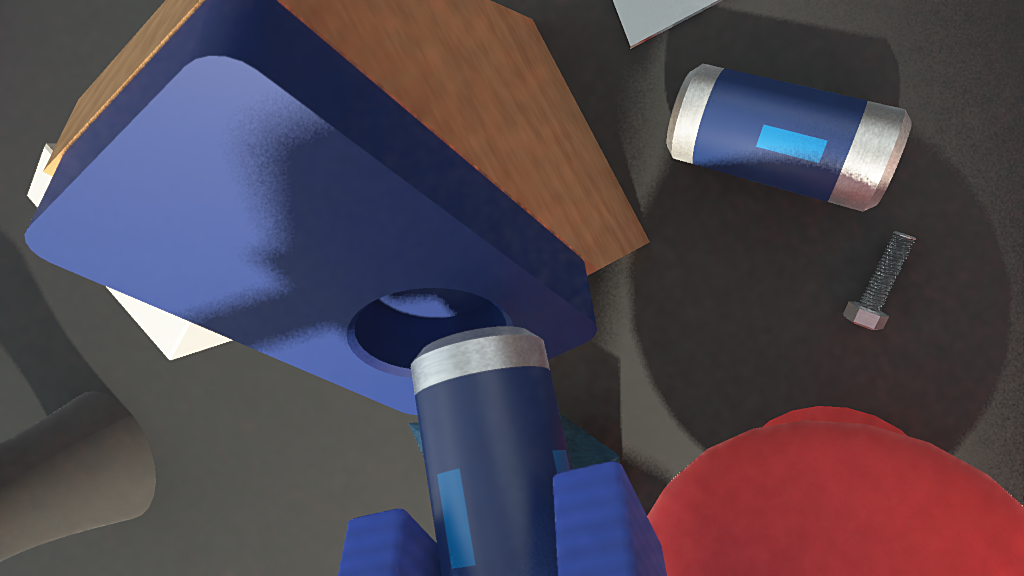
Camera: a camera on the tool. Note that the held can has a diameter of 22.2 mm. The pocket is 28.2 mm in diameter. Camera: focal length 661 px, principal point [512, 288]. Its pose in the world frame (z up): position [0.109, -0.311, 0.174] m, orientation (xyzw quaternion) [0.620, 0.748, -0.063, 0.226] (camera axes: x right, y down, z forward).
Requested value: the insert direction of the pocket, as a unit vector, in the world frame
[-0.60, -0.47, -0.65]
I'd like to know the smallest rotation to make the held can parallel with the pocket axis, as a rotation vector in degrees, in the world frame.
[9, -17, 4]
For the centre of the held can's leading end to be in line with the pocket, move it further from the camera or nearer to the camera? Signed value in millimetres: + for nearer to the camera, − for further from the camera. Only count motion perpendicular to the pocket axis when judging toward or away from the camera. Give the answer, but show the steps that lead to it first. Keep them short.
Leading end at [475, 344], pocket at [431, 337]
Gap along the axis ≈ 8.7 mm
Pushed straight in, it lands at [473, 301]
Its miss has a component of 34.8 px nearer to the camera
Scale that way ≈ 3.14 px/mm
Offset = 34.8 / 3.14 = 11.1 mm
Answer: -11.1
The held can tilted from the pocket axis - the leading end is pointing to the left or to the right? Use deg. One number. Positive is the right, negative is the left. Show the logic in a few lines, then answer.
Leading end at [475, 344]
30 mm back along its center line: [510, 533]
If it were straight, that would be at [486, 527]
The difference has a component of 27.4 px to the right
At about 6.88 px/mm, that's 27.4 / 6.88 = 4.0 mm
Its back end leans asin(4.0 / 30) = 8° that way, so its leading end points to the left
Answer: -8
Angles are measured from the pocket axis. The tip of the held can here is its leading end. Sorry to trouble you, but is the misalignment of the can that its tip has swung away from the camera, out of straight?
No
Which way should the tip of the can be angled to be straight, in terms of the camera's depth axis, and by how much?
Away from the camera, 18°
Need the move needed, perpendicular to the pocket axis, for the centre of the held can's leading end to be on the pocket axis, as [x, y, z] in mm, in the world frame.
[9.8, -8.9, -2.5]
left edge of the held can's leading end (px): [421, 353]
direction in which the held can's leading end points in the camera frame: [-0.19, -0.93, 0.31]
